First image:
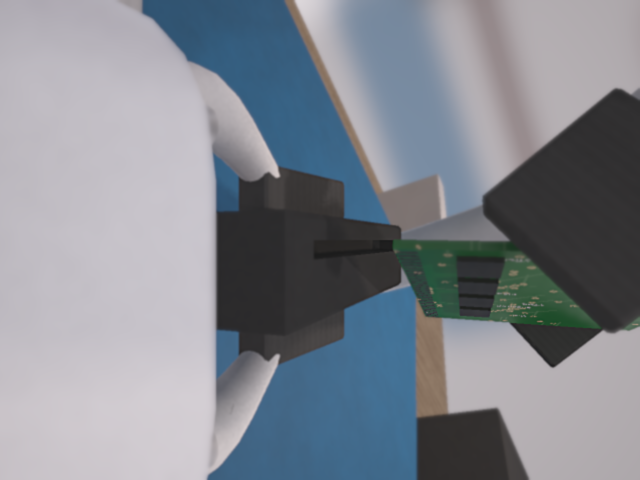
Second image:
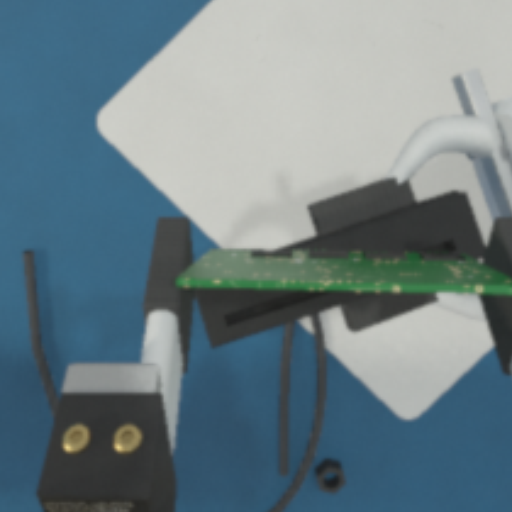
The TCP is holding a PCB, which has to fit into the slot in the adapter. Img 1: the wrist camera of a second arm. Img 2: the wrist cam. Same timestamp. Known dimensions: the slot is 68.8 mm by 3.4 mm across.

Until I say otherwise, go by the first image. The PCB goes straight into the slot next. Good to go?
Not yet. Tilt the PCB's back end 4° towards the camera, pivoting on its leading end. Turn it 19° counterclockwise, as seen from its back end. Shift the PCB 0.97 cm up in the image. Then guide it straight in.
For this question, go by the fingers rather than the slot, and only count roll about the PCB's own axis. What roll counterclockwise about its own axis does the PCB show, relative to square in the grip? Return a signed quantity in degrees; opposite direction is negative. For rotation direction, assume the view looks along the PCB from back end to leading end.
-1
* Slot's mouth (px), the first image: [368, 246]
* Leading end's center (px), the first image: [413, 289]
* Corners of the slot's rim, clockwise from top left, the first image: [313, 240], [398, 240], [398, 250], [313, 259]
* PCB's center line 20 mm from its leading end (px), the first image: [507, 294]
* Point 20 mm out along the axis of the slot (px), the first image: [454, 247]
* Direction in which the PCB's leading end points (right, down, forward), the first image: [-0.95, -0.02, 0.31]
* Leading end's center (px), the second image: [335, 253]
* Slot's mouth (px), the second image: [340, 282]
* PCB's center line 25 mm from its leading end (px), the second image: [340, 266]
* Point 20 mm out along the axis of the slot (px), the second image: [349, 295]
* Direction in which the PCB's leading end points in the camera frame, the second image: [0.07, 0.09, 0.99]
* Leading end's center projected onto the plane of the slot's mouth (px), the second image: [331, 249]
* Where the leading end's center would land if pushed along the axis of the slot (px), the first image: [367, 287]
